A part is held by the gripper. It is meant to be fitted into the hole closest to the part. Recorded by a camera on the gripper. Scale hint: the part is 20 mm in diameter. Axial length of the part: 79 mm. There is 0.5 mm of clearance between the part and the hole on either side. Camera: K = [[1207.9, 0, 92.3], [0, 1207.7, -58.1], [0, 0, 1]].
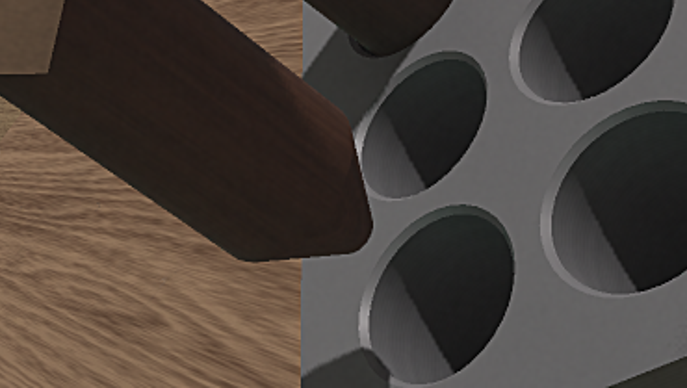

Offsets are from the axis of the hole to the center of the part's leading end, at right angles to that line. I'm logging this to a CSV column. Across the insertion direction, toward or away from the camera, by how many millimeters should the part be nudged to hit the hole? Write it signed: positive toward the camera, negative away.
2

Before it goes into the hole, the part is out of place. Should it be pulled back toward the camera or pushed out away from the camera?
Pulled back

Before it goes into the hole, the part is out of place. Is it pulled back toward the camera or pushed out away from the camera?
Pushed out

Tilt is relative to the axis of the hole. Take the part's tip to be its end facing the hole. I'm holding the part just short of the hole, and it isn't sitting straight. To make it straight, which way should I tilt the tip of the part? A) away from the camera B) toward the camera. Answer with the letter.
B

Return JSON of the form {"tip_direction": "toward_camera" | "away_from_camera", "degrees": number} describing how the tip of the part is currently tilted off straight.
{"tip_direction": "away_from_camera", "degrees": 2}
